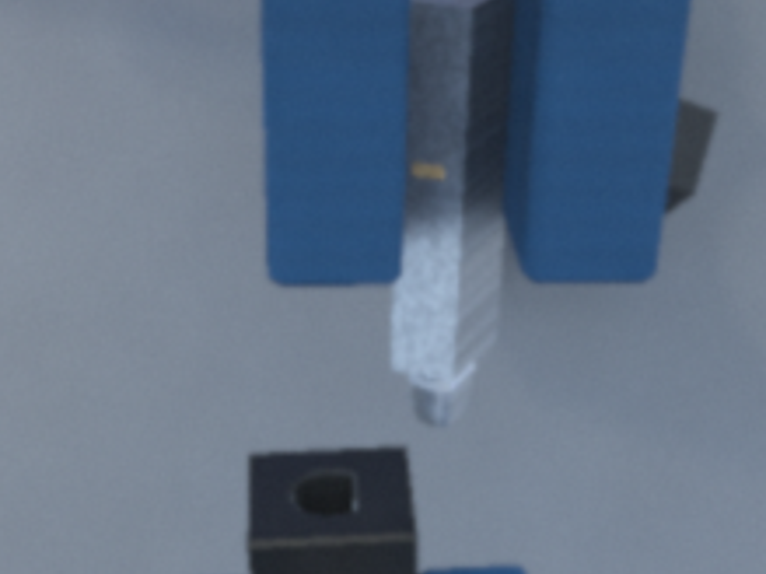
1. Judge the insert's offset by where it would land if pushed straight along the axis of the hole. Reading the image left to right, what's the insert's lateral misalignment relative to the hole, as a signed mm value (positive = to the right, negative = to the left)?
+9.6 mm
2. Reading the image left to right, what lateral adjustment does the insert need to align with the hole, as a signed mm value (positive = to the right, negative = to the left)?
-9.6 mm
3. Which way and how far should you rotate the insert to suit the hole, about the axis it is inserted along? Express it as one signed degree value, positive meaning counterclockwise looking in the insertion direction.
+28°
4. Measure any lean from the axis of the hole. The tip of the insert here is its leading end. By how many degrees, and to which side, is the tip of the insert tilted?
2° to the left
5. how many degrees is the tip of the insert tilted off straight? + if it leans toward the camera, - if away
+5°
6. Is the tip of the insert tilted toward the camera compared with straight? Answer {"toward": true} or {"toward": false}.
{"toward": true}
